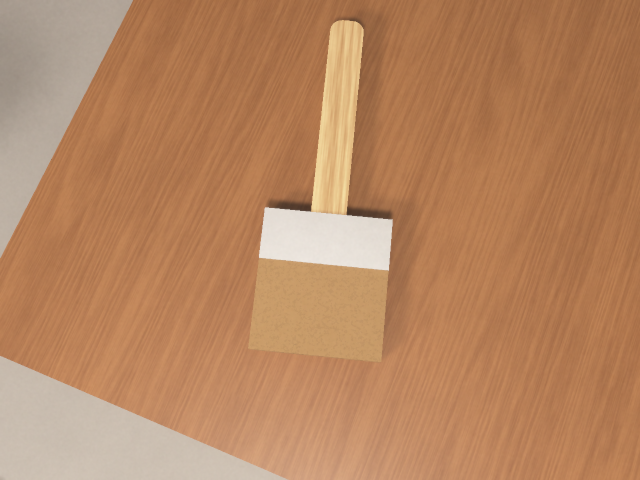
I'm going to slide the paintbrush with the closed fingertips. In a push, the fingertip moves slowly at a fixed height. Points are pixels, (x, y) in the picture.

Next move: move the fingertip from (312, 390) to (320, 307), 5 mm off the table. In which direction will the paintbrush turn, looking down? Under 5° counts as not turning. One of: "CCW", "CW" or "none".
none
